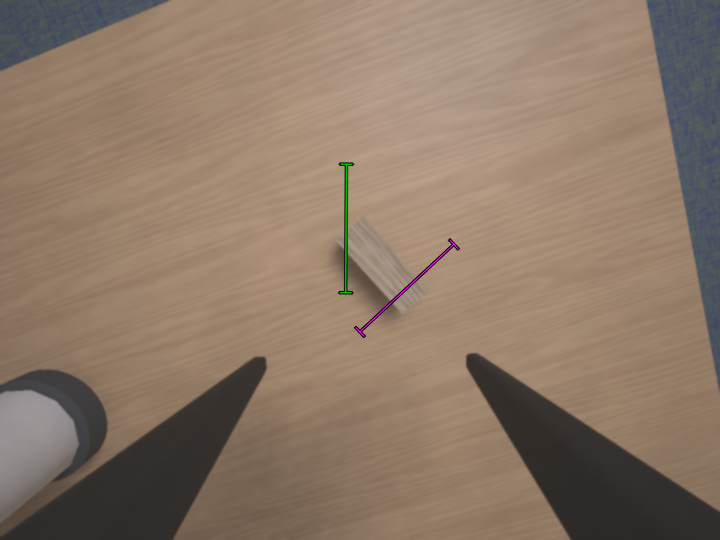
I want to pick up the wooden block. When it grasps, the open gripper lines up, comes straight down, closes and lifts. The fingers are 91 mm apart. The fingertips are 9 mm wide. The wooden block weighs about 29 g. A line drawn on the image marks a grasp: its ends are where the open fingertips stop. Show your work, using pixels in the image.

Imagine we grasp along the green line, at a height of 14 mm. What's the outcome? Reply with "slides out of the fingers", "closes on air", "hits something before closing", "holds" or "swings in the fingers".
Open fingertips: [345, 292] and [346, 164]
Way in: clear.
The fingers overlap it by 16 mm from their tips.
They meet a corner or a slope.
That's too steep for friction to hold.
Answer: slides out of the fingers
